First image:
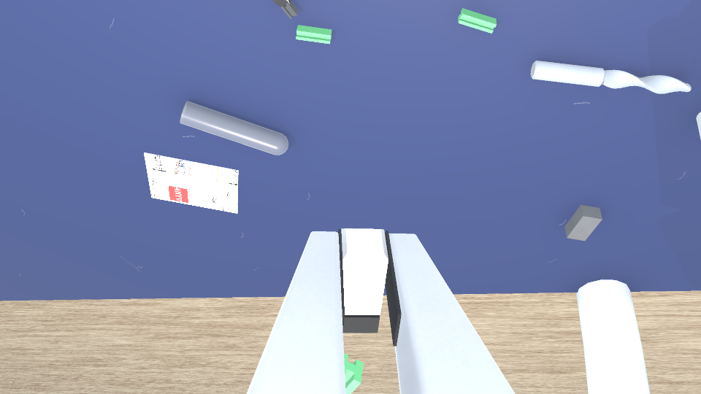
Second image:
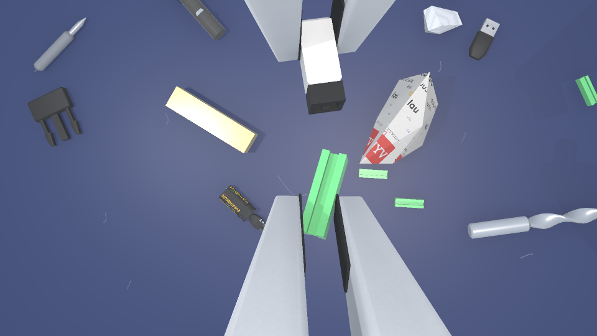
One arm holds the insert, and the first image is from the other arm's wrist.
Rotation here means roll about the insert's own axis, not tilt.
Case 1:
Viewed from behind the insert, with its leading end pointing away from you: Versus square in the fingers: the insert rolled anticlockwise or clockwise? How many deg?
anticlockwise, 11.5 degrees
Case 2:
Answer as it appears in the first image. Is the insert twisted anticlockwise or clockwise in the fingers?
clockwise
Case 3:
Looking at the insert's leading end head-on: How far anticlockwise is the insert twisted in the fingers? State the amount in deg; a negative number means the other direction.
-11.5
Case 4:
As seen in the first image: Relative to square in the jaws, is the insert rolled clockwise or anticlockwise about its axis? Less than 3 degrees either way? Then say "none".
clockwise
